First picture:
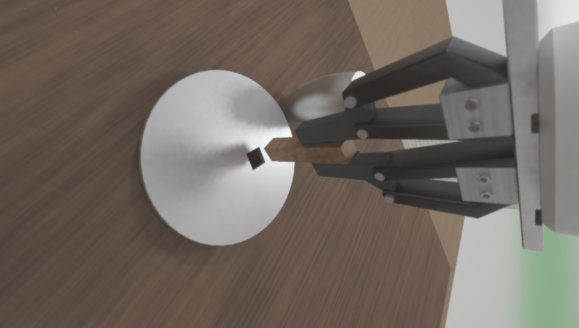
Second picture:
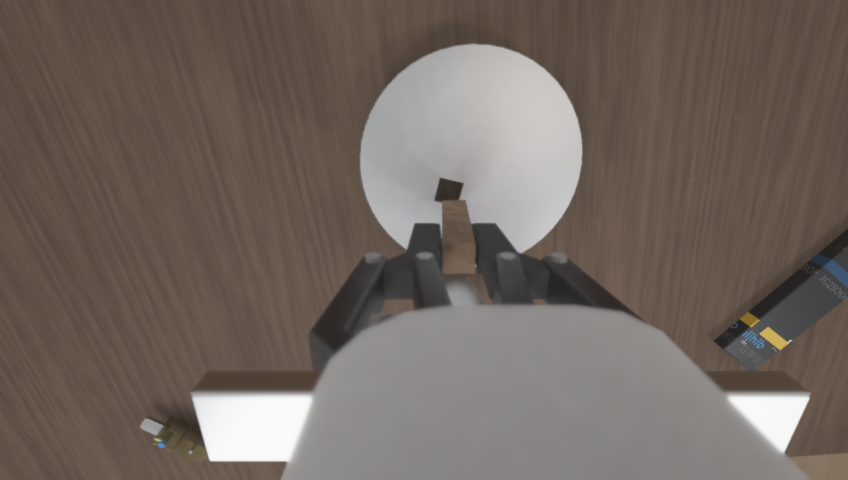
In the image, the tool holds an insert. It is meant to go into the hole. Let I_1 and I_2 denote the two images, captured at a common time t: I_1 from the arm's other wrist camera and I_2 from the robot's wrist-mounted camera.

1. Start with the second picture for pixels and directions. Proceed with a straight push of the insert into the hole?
No. Twist the insert 15° clockwise, as seen from its tail end. Shift the insert 7 mm toward the viewer. Then push it straight in.

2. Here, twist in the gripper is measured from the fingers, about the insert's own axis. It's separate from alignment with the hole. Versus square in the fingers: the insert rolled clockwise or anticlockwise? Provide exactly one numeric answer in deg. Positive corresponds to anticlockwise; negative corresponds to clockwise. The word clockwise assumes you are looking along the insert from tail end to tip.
2
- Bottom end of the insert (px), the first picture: (272, 149)
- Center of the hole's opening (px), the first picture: (256, 158)
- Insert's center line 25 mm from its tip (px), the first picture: (301, 149)
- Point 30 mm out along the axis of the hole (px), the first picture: (287, 157)
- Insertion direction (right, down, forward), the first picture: [-0.71, 0.00, 0.70]
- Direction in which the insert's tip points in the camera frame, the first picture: [-0.73, -0.03, 0.69]
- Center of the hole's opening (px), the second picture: (448, 192)
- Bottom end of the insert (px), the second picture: (454, 211)
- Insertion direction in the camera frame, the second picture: [0.01, -0.36, 0.93]
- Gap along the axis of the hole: 12 mm
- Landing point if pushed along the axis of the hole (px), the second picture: (452, 204)
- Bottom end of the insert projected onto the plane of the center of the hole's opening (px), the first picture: (260, 150)

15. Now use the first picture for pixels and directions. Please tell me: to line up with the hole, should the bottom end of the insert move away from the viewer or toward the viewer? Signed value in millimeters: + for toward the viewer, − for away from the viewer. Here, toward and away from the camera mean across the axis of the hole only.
4

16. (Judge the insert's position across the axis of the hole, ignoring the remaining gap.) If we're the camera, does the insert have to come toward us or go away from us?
toward us

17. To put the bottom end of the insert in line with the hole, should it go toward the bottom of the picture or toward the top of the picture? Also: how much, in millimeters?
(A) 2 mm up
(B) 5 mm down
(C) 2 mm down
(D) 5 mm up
B

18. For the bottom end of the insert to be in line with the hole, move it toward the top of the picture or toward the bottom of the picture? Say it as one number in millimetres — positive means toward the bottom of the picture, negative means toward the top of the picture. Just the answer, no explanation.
5
